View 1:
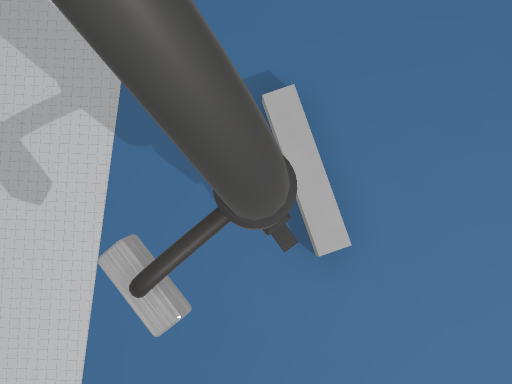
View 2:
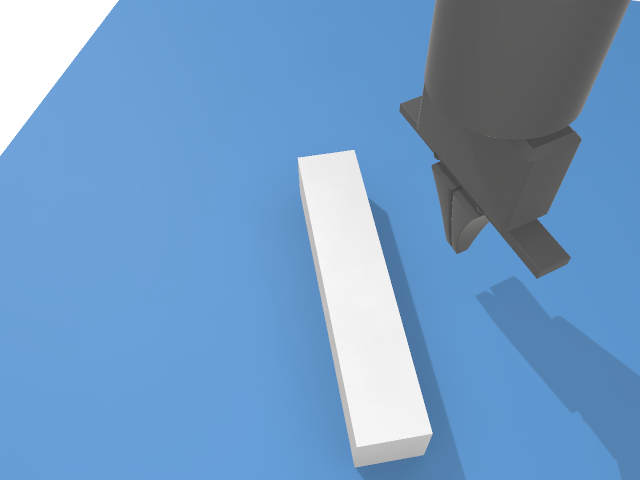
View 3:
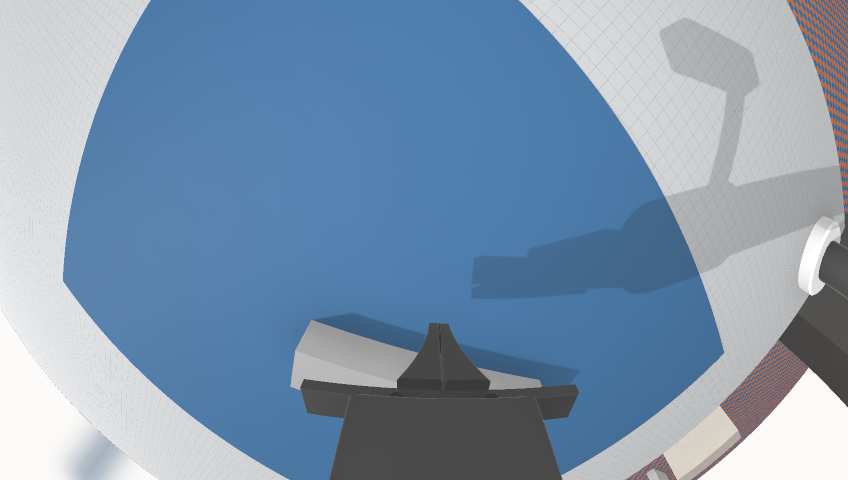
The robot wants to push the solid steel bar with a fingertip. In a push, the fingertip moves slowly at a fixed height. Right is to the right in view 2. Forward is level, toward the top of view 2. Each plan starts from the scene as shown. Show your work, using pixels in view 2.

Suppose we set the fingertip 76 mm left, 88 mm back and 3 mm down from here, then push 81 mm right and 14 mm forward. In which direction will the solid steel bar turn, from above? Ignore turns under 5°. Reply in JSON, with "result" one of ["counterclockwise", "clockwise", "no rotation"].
Center of mass: (354, 291)
Path: (308, 416) to (488, 385)
Looking along the push, its line passes 62 mm right of the center of mass.
Pushing on the right turns it counterclockwise.
Answer: {"result": "counterclockwise"}

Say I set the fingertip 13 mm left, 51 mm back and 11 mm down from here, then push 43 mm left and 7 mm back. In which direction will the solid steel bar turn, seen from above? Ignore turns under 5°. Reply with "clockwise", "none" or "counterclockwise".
Center of mass: (354, 291)
Path: (440, 345) to (350, 360)
Looking along the push, its line passes 36 mm left of the center of mass.
Pushing on the left turns it clockwise.
Answer: clockwise

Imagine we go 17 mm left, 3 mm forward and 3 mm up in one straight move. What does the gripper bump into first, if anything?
Path of the gripper's tip: (456, 245) to (423, 237)
Height above the table: 25 mm to 28 mm
Nothing is in the way.
Answer: Nothing

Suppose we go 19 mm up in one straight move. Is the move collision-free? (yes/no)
Path of the gripper's tip: (456, 245) to (463, 223)
Height above the table: 25 mm to 44 mm
Nothing is in the way.
Answer: yes

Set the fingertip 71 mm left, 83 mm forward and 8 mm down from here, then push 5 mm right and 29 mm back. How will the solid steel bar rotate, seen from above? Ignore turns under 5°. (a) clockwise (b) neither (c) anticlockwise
Center of mass: (354, 291)
Path: (319, 140) to (328, 176)
The line of the push goes through the center of mass.
That leaves almost no lever to turn it.
Answer: b

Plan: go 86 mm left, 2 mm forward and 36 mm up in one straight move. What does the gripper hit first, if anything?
Path of the gripper's tip: (456, 245) to (285, 199)
Height above the table: 25 mm to 61 mm
Nothing is in the way.
Answer: Nothing

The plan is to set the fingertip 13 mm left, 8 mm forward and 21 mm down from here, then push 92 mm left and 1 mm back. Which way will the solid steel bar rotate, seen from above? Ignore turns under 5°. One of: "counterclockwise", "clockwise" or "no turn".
Center of mass: (354, 291)
Path: (424, 254) to (256, 257)
Looking along the push, its line passes 30 mm right of the center of mass.
Pushing on the right turns it counterclockwise.
Answer: counterclockwise

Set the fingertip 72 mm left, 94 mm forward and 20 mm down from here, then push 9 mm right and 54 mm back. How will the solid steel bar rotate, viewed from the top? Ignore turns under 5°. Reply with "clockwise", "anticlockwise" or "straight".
Center of mass: (354, 291)
Path: (317, 140) to (333, 208)
Looking along the push, its line passes 1 mm left of the center of mass.
That leaves almost no lever to turn it.
Answer: straight
